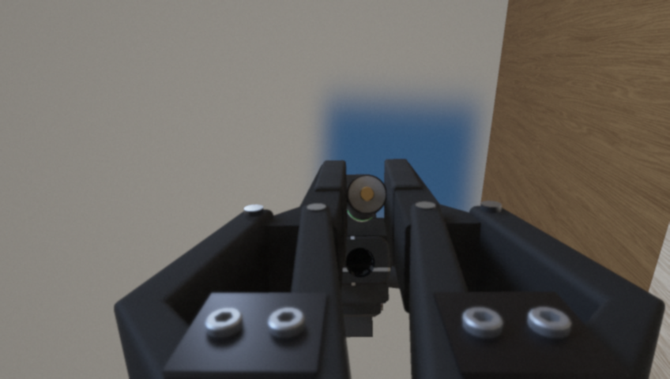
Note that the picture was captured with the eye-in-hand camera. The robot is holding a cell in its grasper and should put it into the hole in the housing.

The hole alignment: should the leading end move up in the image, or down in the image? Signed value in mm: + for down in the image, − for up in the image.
26.6

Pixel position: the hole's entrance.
(360, 262)

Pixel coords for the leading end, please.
(361, 206)

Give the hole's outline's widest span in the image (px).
30 px

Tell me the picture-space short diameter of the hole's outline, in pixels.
30 px

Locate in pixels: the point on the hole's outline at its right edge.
(375, 262)

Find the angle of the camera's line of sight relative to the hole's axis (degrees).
3.4 degrees

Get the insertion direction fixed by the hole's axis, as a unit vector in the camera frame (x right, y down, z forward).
[0.02, 0.12, 0.99]

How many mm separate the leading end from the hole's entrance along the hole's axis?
Unclear from nearly end-on: roughly 3 to 24 mm. A side view would settle it.

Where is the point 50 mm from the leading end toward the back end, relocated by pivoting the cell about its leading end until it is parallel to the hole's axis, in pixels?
(367, 194)

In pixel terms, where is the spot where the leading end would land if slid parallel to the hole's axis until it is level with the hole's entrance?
(360, 208)

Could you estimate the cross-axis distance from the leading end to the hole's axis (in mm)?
26.6 mm
